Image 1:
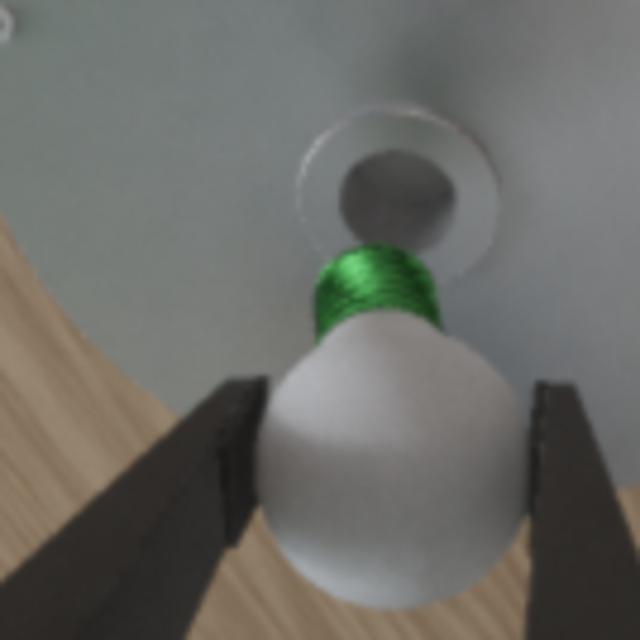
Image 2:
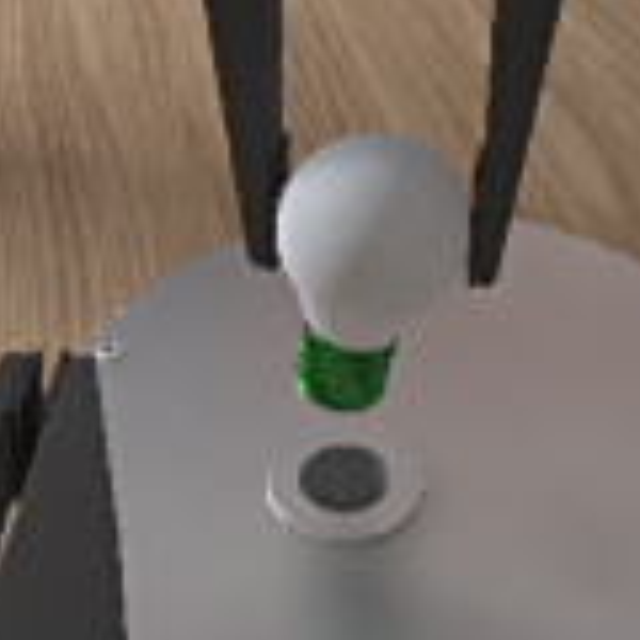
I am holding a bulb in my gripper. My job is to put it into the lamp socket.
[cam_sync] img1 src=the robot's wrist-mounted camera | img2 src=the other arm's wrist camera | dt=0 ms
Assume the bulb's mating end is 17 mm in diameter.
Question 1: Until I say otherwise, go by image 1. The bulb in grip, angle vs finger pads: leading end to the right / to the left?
left

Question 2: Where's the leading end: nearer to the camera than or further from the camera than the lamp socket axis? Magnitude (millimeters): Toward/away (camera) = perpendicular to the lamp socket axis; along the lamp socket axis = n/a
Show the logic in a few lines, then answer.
Image 1: leading end at x=374, y=295, lamp socket at x=398, y=204
Image 2: leading end at x=339, y=382, lamp socket at x=344, y=477
Let g be the gap along the axis, d the offset away from image 1's camera, and s the offset to the right in image 1
s ≈ -0.2 mm
In image 1 it looks 12.4 mm out along the axis: 0.5 g + 0.87 d = 12.4
In image 2 it looks 17.4 mm out along the axis: 0.66 g - 0.67 d - 0.35 s = 17.4
Solving: g = 25.7 mm, d = -0.5 mm
Answer: nearer, 0.5 mm

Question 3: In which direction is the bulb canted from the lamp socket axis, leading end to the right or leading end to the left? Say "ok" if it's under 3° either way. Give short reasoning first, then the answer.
Leading end at x=374, y=295
50 mm back along its center line: x=404, y=547
If it were straight, that would be at x=315, y=551
The difference has a component of 85.9 px to the right
At about 9.45 px/mm, that's 85.9 / 9.45 = 9.1 mm
Its tail end leans asin(9.1 / 50) = 10° that way, so its leading end points to the left
Answer: left

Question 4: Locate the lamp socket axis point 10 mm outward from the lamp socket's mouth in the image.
x=389, y=238

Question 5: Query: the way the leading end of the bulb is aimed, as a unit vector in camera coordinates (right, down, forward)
[-0.18, -0.55, 0.81]

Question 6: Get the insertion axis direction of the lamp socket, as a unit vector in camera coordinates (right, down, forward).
[0.01, -0.56, 0.83]

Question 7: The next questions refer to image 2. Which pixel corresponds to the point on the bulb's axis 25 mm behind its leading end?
x=362, y=281

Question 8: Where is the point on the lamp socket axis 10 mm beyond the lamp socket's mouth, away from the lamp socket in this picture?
x=342, y=443

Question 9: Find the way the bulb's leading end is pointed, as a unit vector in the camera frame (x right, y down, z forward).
[-0.08, 0.72, 0.69]

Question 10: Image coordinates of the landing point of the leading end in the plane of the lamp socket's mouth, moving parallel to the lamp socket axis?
x=344, y=476

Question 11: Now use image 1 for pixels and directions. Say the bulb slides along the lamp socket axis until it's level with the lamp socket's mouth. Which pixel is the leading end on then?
x=397, y=201
